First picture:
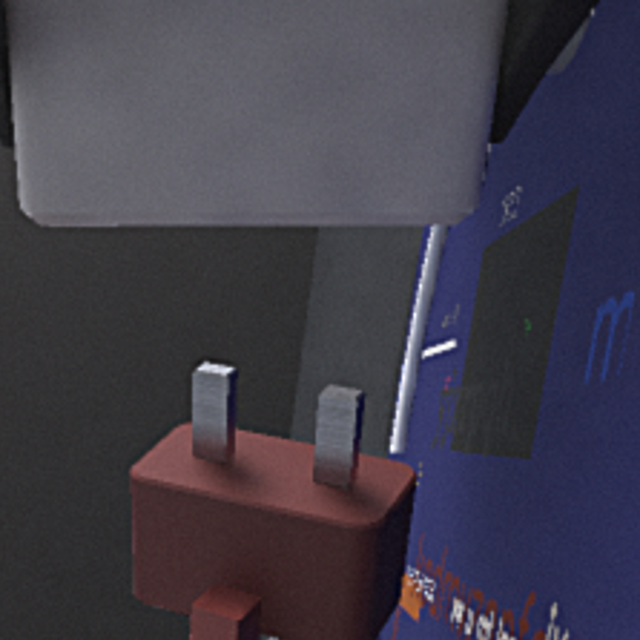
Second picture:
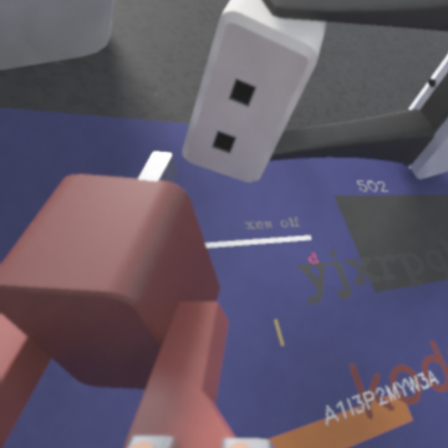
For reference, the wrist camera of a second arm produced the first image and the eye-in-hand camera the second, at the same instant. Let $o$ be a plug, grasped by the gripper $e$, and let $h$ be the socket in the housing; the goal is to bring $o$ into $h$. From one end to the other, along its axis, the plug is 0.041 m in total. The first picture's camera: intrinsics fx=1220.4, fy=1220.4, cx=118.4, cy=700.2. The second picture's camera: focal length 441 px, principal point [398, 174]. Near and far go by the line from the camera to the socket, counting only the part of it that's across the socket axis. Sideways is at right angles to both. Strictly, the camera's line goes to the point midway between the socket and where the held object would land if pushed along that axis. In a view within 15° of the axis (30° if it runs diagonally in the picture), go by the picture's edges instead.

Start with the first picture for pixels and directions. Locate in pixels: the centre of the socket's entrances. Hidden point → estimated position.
[265, 198]
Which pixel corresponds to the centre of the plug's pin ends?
[277, 379]
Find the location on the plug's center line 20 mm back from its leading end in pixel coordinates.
[271, 490]
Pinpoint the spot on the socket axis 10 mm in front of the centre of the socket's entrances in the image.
[262, 268]
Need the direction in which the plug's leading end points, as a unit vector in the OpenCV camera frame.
[-0.03, -0.79, -0.61]
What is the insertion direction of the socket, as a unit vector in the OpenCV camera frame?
[-0.03, -0.79, -0.61]
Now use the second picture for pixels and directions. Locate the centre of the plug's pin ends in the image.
[177, 191]
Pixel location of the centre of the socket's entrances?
[232, 118]
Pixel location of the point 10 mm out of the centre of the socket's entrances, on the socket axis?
[223, 140]
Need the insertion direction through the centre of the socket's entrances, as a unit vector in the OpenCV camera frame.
[0.01, -0.72, 0.70]
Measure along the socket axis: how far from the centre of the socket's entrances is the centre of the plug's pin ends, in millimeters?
29.6 mm
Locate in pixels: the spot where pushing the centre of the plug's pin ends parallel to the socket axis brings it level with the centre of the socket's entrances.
[212, 119]
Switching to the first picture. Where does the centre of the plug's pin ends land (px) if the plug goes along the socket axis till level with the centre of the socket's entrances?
[287, 187]
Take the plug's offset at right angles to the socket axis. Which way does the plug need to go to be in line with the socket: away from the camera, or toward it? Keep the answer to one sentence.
It needs to go toward the camera.
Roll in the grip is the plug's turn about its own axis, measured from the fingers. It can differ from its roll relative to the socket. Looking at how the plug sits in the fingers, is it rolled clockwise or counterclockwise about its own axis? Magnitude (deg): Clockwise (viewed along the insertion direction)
6° clockwise
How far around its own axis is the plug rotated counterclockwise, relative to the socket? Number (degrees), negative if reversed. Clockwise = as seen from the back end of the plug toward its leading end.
23
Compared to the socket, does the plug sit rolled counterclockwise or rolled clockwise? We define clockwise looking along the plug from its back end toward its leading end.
Counterclockwise
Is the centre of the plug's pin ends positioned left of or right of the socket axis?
Right
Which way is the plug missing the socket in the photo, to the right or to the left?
It's missing it to the right.
